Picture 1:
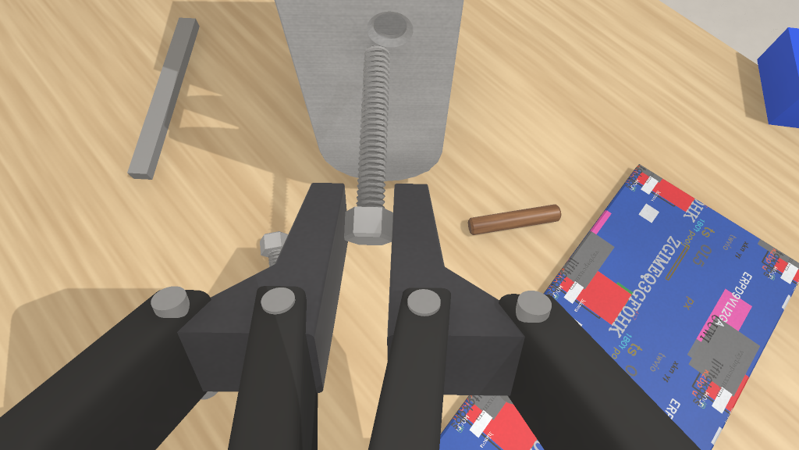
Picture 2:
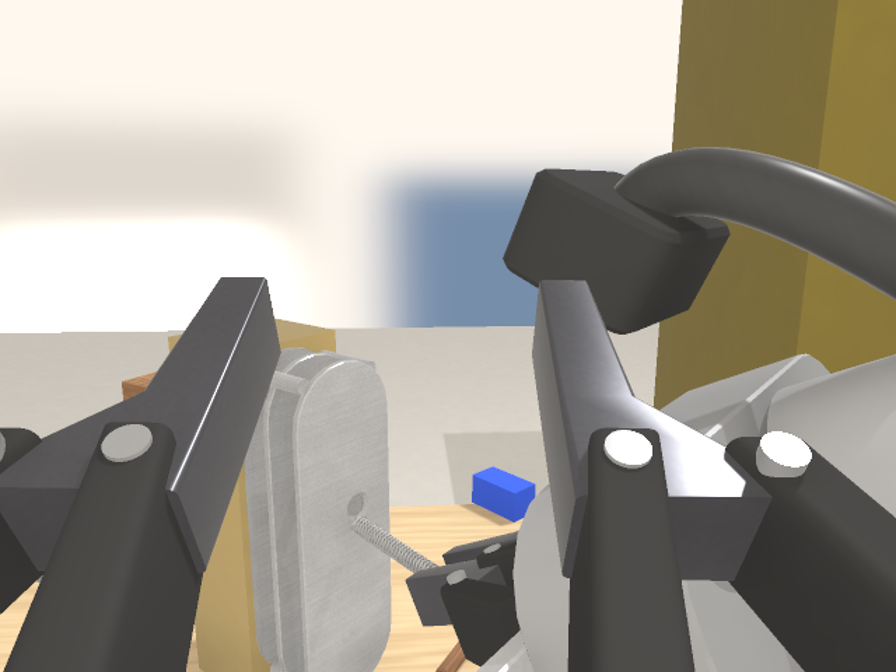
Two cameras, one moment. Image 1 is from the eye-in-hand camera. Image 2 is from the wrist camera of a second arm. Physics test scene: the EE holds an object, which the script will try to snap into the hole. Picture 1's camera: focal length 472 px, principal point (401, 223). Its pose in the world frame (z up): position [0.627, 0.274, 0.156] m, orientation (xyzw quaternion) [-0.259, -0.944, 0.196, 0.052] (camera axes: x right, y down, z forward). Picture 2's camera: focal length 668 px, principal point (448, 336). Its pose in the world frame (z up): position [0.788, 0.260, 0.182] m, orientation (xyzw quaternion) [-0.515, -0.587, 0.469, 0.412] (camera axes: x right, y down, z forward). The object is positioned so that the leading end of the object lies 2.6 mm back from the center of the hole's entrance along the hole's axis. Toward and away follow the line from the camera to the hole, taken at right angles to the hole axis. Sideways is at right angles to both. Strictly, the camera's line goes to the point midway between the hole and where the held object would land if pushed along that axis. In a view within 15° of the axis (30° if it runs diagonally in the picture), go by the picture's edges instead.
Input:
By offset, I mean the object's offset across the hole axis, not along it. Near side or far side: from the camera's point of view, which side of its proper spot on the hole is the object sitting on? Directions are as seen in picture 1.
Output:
Far side
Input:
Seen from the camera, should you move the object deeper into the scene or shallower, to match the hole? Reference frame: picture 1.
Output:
Shallower
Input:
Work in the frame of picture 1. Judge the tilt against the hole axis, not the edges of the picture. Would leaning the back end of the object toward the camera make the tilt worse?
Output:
No
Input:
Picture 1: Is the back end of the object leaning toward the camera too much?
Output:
No
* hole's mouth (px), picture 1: (390, 30)
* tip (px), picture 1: (377, 52)
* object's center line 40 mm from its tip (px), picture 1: (369, 227)
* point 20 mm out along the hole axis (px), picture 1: (387, 105)
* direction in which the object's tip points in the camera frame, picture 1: [0.03, -0.97, 0.24]
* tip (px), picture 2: (357, 523)
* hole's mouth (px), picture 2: (358, 506)
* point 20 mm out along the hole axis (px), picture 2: (402, 525)
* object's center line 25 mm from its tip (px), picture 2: (413, 560)
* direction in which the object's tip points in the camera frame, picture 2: [-0.76, -0.30, 0.58]
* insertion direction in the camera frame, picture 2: [-0.78, -0.14, 0.61]
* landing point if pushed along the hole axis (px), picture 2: (352, 521)
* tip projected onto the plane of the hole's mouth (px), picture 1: (377, 43)
